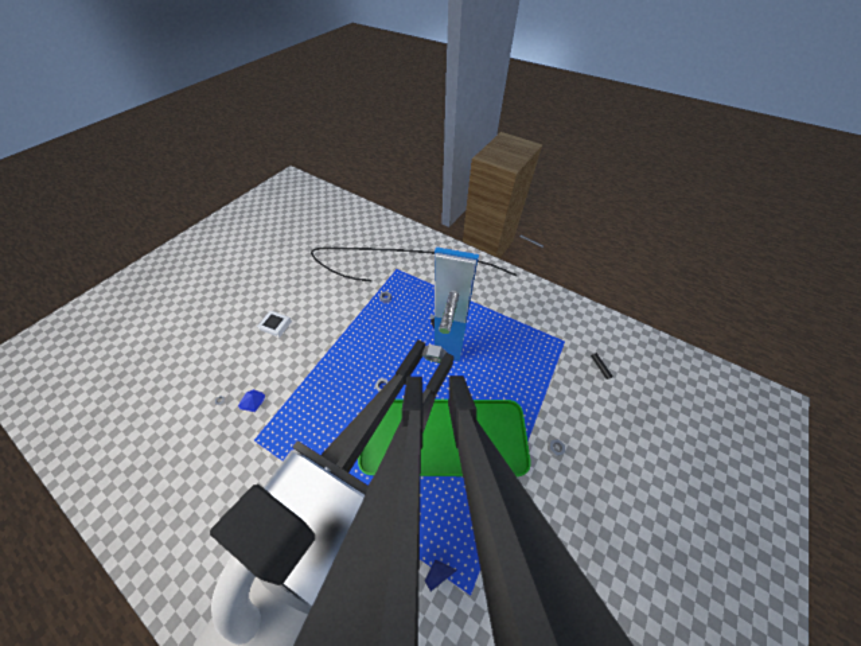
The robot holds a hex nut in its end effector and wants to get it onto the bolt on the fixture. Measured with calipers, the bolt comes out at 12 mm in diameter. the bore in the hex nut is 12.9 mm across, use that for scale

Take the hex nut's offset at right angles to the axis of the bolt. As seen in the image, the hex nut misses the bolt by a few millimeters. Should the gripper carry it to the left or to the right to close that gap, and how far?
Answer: To the right, 3.3 mm

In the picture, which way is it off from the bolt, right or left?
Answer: left

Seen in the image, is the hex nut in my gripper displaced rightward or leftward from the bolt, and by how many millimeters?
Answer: Leftward, 3.3 mm

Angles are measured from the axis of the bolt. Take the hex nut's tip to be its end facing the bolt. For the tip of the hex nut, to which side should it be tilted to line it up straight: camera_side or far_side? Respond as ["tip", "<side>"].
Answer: ["tip", "far_side"]
